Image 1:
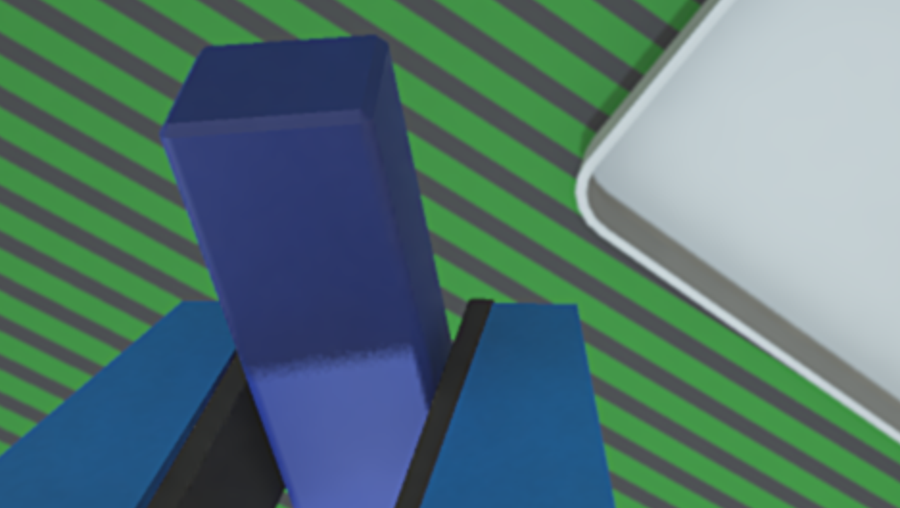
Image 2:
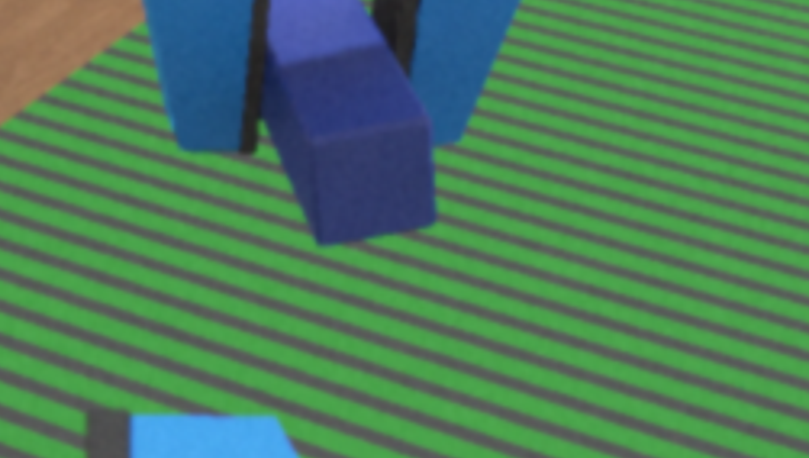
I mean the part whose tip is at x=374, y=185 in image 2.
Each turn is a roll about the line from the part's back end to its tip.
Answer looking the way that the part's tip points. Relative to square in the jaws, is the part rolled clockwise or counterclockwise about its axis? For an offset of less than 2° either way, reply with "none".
Clockwise

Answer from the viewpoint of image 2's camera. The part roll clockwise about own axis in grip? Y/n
No

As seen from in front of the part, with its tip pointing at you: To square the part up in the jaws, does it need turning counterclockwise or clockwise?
Clockwise

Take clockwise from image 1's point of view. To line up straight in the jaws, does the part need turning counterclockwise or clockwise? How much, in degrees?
10.0° clockwise

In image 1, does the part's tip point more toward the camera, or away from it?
Toward
